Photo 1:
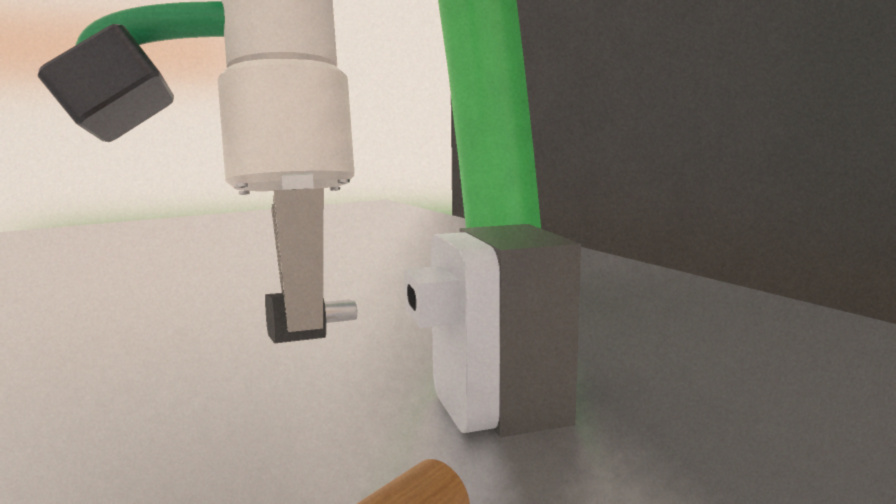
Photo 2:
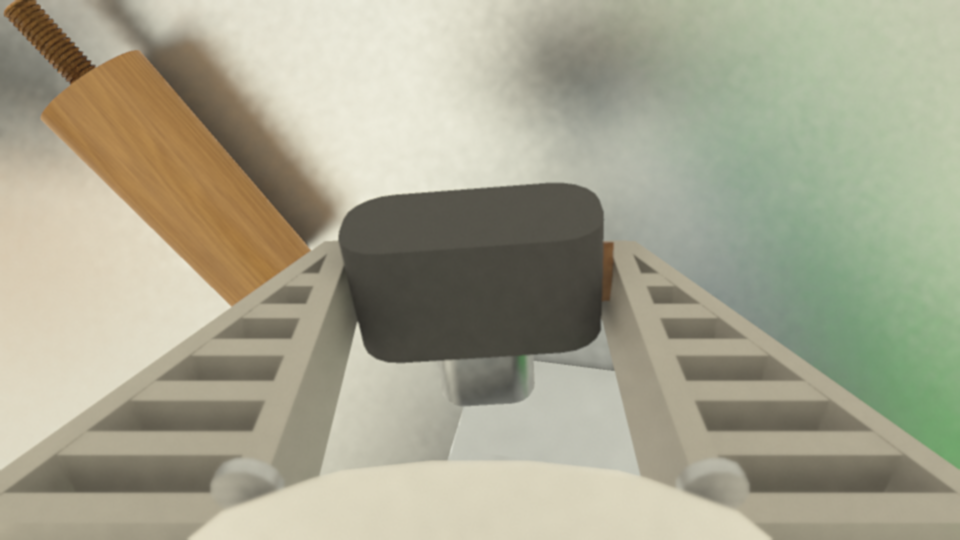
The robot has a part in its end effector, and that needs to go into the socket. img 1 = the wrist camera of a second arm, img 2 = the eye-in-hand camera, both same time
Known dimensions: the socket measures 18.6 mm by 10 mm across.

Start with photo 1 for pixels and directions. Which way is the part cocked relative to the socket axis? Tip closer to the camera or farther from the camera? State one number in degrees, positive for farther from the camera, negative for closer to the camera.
+5

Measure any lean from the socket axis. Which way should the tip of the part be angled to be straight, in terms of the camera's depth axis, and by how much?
Toward the camera, 5°

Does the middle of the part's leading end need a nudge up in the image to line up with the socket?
Yes

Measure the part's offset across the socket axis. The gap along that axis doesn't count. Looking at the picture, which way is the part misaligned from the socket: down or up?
Down

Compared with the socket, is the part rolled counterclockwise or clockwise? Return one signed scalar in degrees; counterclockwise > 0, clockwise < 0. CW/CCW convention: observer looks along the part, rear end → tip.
+11

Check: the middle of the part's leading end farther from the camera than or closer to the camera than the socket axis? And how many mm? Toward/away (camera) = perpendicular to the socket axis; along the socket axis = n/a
Closer, 9 mm

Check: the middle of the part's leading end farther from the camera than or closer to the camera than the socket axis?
Closer

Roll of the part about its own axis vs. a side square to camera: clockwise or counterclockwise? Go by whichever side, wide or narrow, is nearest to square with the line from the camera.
Clockwise
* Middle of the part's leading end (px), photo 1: [353, 309]
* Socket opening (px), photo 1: [411, 297]
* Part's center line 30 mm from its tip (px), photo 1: [284, 316]
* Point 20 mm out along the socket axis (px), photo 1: [369, 301]
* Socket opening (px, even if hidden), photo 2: [530, 500]
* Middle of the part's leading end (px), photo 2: [488, 389]
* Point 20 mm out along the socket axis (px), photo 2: [535, 431]
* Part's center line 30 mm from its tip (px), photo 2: [473, 249]
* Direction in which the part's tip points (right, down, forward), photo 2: [0.08, 0.83, 0.55]
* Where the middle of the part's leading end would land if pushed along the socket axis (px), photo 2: [487, 492]
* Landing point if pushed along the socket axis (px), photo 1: [416, 303]
